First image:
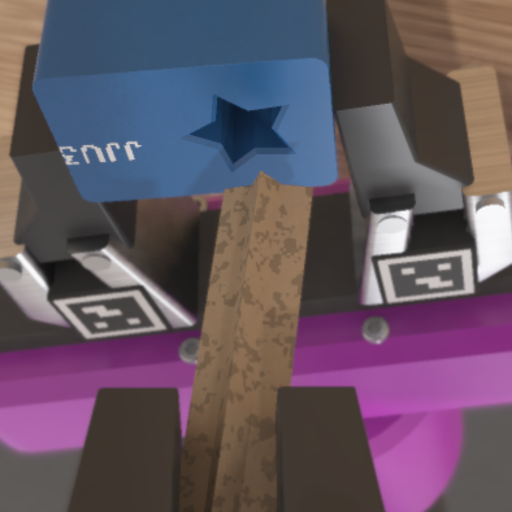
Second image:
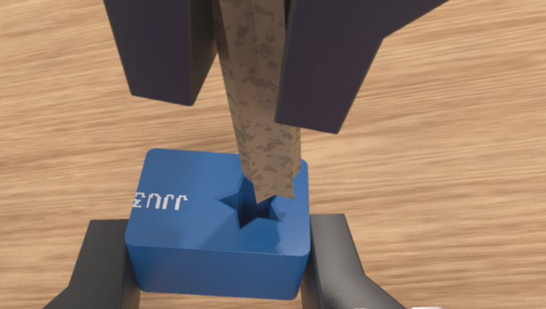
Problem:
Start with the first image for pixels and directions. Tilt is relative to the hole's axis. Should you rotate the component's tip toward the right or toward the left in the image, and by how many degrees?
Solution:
Toward the left, 7°
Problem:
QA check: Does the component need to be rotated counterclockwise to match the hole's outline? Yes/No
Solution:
Yes
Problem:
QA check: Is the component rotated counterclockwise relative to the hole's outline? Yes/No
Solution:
No
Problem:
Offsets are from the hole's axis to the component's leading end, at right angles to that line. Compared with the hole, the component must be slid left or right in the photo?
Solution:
Left
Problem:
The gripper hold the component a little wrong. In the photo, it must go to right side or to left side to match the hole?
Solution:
Left side
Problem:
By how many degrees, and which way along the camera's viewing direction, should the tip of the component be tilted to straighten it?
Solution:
7° away from the camera
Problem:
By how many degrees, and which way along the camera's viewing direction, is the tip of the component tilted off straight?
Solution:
7° toward the camera
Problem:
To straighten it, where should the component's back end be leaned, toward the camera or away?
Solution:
It should be leaned toward the camera.
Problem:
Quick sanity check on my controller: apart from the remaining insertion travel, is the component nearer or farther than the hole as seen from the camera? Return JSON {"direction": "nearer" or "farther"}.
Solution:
{"direction": "farther"}
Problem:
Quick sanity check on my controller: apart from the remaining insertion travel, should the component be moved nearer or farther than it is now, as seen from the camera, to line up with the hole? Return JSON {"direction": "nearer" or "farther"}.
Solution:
{"direction": "nearer"}
